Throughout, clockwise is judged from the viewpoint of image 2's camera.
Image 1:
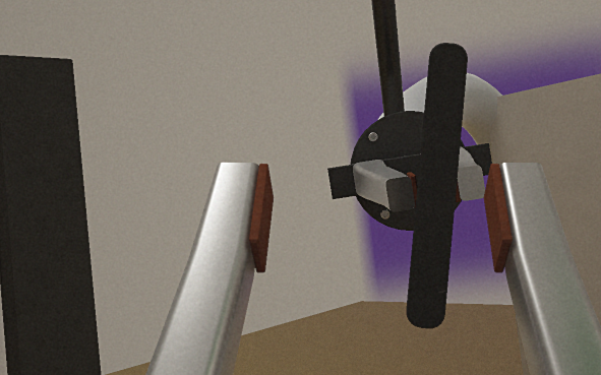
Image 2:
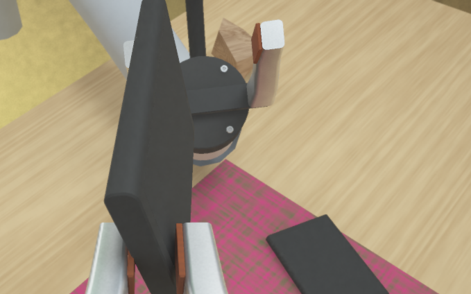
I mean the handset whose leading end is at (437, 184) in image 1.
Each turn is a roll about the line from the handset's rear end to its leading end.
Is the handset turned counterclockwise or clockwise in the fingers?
Counterclockwise
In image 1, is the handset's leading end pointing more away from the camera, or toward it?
Toward
